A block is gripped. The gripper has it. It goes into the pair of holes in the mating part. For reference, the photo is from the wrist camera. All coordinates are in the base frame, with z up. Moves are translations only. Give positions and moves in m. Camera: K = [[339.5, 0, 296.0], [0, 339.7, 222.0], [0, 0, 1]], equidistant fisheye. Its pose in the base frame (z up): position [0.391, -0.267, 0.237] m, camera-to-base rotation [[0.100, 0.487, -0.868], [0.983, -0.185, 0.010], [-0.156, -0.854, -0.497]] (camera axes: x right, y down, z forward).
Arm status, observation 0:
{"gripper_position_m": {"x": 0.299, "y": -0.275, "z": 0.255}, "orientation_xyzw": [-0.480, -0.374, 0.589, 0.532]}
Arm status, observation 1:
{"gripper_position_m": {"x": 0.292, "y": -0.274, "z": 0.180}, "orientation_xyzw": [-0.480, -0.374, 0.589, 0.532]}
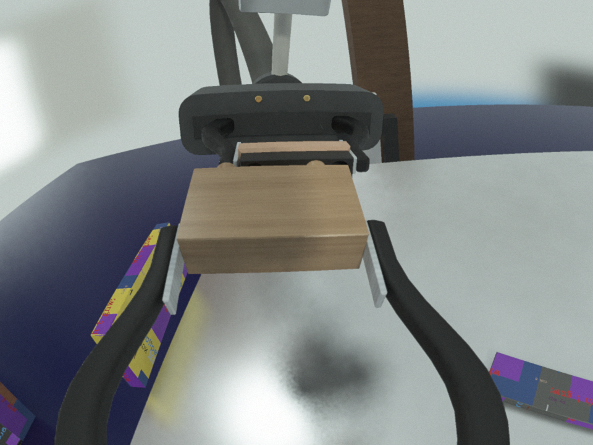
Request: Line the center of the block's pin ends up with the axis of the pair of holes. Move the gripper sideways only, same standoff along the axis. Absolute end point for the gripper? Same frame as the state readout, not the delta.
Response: {"x": 0.292, "y": -0.263, "z": 0.175}

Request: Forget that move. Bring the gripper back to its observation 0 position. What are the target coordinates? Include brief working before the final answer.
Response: Now at {"x": 0.292, "y": -0.274, "z": 0.180}
Move by {"x": 0.007, "y": -0.001, "z": 0.075}
x: 0.292 + 0.007 = 0.299
y: -0.274 - 0.001 = -0.275
z: 0.180 + 0.075 = 0.255
Final answer: {"x": 0.299, "y": -0.275, "z": 0.255}

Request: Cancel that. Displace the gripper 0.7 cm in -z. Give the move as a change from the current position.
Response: {"x": 0.000, "y": 0.000, "z": -0.007}
